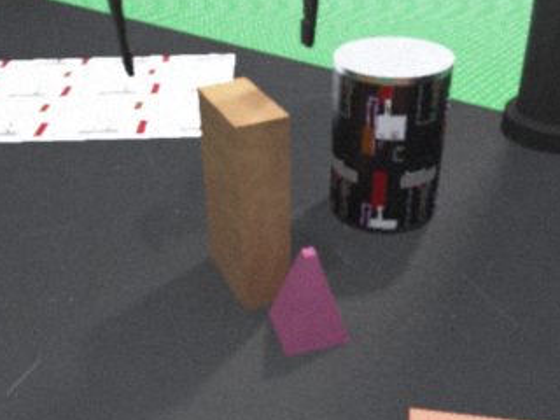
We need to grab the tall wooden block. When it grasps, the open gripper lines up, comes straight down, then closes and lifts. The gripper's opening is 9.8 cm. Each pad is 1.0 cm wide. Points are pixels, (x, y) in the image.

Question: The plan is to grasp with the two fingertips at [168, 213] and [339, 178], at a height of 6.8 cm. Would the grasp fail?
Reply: No.
